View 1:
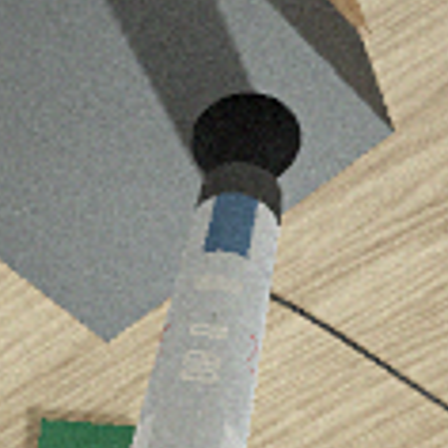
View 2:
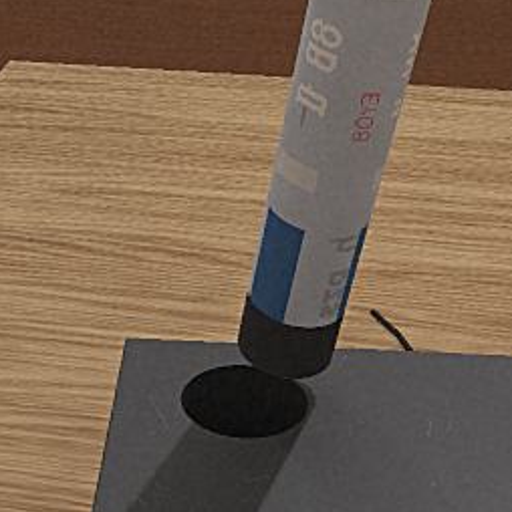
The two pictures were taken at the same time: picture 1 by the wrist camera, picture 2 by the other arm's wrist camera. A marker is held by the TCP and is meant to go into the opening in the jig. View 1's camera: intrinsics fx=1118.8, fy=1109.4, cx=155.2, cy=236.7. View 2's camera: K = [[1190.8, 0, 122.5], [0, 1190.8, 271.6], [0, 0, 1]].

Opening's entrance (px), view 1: [246, 141]
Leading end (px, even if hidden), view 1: [242, 194]
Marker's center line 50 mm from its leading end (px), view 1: [198, 401]
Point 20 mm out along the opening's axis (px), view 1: [254, 207]
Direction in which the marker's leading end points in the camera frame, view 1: [0.17, -0.57, 0.80]
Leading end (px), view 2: [283, 352]
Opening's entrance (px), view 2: [244, 400]
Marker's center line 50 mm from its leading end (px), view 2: [359, 39]
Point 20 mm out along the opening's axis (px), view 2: [249, 280]
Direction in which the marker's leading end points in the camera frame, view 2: [-0.11, 0.80, 0.59]
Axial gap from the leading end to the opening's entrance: 5.6 mm
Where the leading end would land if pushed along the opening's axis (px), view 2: [281, 383]
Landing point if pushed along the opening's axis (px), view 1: [239, 176]
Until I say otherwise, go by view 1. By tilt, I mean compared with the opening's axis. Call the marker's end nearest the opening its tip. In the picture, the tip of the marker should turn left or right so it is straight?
left
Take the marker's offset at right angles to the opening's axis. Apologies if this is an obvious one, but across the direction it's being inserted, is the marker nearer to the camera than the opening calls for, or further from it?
further
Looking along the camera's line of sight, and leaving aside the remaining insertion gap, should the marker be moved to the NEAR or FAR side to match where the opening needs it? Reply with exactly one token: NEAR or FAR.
NEAR
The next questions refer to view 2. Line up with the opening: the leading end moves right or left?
Left
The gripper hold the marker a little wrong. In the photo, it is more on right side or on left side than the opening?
Right side
